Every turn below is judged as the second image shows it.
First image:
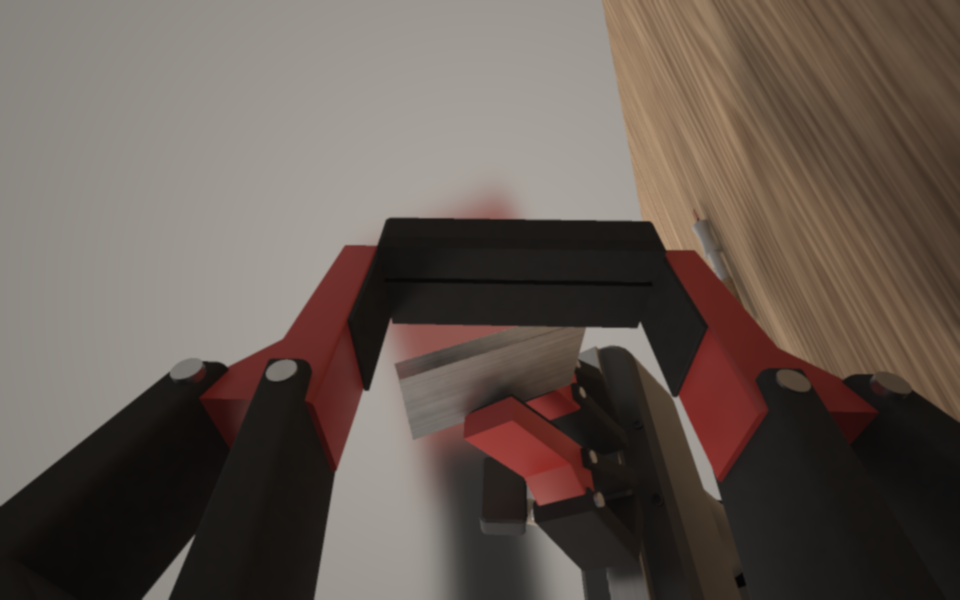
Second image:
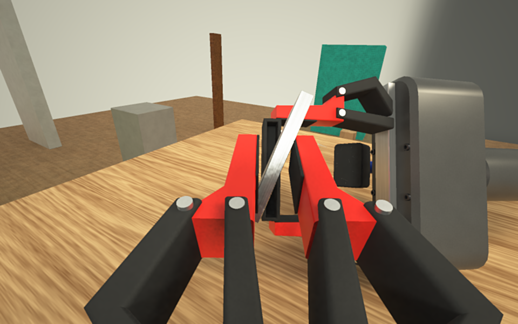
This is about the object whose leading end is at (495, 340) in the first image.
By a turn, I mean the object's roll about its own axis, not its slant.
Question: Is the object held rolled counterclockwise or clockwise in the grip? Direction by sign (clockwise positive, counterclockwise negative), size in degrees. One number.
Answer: +23
